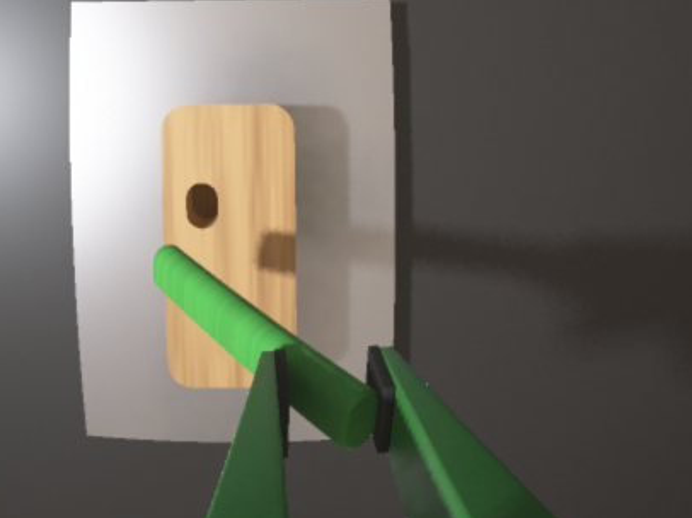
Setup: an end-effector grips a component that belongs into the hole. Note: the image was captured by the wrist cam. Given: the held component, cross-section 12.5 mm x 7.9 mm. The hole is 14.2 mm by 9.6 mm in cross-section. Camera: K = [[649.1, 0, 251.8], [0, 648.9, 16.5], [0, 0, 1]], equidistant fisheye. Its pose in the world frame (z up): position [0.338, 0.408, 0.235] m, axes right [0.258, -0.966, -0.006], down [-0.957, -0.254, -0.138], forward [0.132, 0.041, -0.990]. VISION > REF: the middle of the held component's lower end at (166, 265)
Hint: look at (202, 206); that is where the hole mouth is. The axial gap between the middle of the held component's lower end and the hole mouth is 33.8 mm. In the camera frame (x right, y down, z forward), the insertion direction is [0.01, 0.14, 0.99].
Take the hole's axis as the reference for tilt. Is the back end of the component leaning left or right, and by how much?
Right, 32°

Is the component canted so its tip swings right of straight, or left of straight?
Left

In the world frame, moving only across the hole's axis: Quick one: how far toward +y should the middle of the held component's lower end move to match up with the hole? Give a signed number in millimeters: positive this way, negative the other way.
-3

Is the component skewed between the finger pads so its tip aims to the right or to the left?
Left

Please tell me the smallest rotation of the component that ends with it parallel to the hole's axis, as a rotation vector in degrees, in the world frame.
[-34, 1, 0]

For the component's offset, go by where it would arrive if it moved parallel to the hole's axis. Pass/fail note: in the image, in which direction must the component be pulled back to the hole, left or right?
Right

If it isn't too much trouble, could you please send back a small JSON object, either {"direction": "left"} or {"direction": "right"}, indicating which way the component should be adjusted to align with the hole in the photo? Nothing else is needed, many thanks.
{"direction": "right"}

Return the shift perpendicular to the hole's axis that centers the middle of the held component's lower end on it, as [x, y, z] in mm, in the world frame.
[11.8, -3.4, 0.0]

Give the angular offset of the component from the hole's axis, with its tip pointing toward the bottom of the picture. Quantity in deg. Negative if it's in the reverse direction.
-9

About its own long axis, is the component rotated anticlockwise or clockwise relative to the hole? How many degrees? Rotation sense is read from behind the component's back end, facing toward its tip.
Clockwise, 1 degree

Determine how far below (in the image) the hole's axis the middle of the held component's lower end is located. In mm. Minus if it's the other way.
10

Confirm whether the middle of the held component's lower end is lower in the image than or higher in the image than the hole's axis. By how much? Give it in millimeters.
Lower, 10 mm

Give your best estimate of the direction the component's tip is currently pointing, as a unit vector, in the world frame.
[0.02, 0.55, -0.83]

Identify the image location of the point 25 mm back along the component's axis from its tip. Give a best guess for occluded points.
(214, 306)

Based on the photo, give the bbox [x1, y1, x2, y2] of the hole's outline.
[185, 183, 218, 228]

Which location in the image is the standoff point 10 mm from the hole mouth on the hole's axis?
(199, 211)

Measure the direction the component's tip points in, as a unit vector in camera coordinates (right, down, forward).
[-0.53, -0.04, 0.85]

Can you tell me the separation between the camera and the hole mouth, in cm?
19.7 cm

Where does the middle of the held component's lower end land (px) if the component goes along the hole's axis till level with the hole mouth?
(181, 239)

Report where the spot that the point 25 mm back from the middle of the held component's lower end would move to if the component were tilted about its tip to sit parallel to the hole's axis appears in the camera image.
(150, 293)

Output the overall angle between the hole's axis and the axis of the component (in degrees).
34 degrees
